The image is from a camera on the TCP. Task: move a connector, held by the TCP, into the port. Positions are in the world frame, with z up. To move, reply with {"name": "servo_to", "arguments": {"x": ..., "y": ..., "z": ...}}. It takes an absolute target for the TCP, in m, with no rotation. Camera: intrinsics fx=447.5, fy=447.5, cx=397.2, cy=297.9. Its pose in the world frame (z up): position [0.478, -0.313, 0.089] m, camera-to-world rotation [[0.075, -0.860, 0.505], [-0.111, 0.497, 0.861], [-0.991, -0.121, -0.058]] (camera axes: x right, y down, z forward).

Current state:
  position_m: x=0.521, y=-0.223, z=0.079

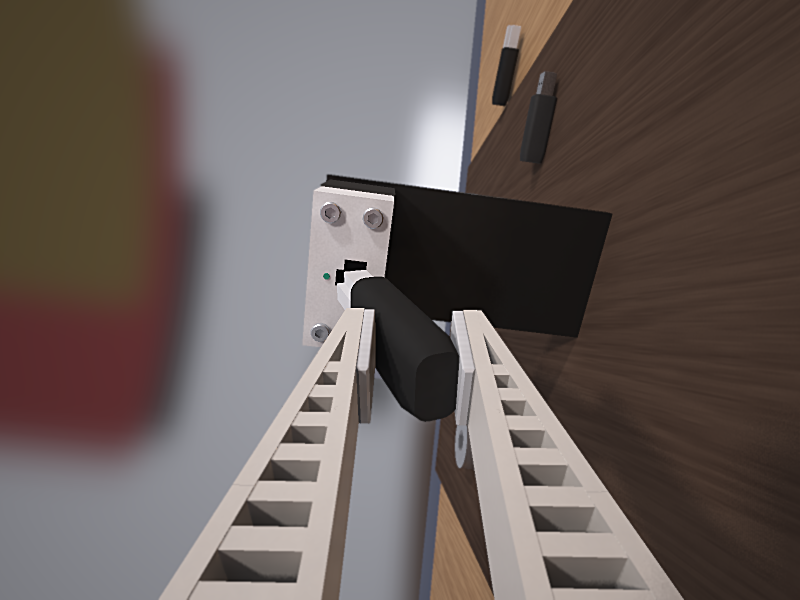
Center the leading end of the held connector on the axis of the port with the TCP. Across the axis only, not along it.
{"name": "servo_to", "arguments": {"x": 0.522, "y": -0.224, "z": 0.080}}
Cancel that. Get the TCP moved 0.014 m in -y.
{"name": "servo_to", "arguments": {"x": 0.521, "y": -0.237, "z": 0.079}}
